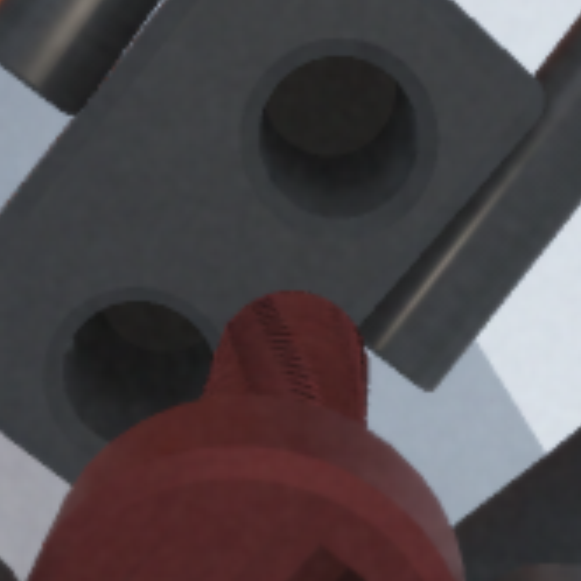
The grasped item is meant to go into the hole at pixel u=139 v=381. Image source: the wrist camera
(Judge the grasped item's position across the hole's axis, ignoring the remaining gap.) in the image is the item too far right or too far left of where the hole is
too far right
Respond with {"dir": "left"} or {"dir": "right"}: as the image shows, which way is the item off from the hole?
{"dir": "right"}
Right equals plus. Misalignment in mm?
16.1 mm
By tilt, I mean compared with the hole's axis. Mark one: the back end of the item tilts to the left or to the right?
left
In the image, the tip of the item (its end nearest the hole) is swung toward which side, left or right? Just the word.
right
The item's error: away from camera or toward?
Toward the camera.
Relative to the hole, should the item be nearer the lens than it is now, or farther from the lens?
Farther
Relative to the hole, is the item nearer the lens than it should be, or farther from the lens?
Nearer
